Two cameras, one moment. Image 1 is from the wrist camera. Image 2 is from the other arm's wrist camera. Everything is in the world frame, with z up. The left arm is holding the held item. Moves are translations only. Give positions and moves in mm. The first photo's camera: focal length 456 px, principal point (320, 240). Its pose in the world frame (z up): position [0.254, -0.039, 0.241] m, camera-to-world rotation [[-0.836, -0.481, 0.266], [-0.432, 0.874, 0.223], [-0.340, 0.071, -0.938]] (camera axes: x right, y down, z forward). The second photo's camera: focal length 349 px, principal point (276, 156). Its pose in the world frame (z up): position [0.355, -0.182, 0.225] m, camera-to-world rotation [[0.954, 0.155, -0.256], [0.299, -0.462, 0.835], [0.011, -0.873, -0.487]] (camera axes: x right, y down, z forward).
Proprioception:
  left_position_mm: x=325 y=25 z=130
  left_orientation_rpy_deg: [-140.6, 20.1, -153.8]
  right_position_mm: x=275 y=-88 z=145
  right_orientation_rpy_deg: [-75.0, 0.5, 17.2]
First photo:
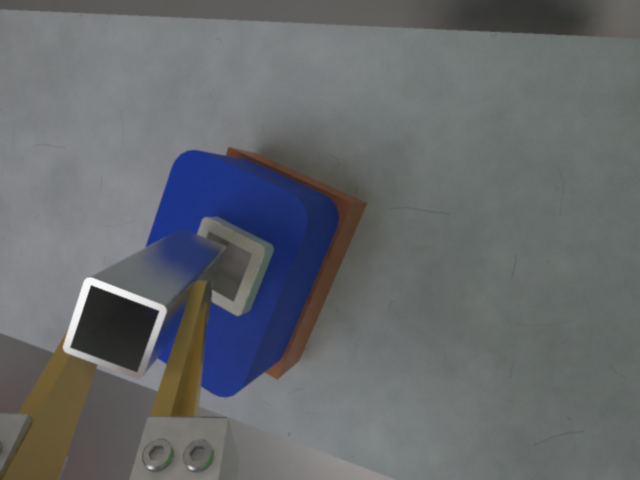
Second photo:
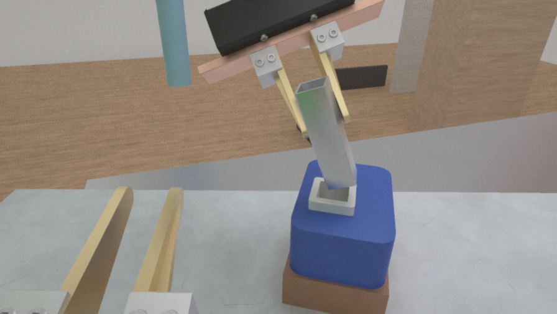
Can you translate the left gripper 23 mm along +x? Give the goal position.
x=348 y=25 z=130
